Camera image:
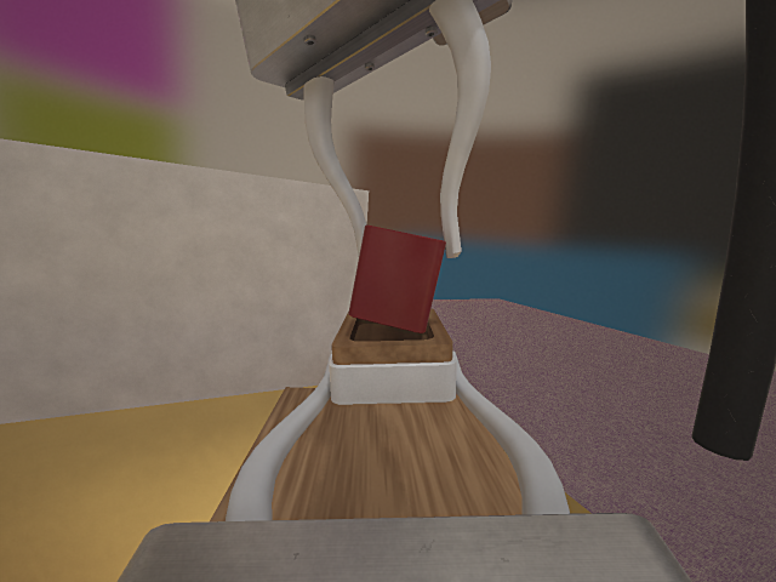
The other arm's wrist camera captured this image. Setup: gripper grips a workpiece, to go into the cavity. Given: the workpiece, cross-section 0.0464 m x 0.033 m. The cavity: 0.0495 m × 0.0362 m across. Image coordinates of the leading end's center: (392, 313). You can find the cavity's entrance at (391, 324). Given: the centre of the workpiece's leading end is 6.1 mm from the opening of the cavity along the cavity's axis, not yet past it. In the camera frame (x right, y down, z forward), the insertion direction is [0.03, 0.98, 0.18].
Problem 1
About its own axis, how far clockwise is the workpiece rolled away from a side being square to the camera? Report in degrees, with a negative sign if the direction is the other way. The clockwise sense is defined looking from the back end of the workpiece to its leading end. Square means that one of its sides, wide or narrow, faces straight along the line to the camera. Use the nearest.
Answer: 5

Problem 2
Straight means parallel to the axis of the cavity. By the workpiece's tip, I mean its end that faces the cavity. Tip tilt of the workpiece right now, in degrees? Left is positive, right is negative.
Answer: +13°

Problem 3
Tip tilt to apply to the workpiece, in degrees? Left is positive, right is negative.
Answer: -13°

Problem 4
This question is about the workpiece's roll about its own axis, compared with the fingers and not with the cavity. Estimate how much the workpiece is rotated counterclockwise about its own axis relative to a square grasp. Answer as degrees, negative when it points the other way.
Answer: 30

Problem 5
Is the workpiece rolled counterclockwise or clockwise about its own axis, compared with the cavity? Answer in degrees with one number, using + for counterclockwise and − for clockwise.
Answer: -9

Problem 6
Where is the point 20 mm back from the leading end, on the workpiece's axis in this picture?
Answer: (401, 272)

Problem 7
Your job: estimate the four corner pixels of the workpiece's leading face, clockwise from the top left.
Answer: (347, 316), (369, 297), (427, 311), (423, 334)

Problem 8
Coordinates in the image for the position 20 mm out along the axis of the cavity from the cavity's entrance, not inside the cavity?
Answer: (390, 283)

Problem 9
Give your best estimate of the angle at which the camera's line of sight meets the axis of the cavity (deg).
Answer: 74

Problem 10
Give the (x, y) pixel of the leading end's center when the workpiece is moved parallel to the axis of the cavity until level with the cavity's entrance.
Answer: (393, 325)

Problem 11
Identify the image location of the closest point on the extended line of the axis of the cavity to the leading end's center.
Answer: (391, 311)

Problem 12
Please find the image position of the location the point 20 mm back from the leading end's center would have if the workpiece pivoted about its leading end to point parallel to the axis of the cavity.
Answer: (391, 271)
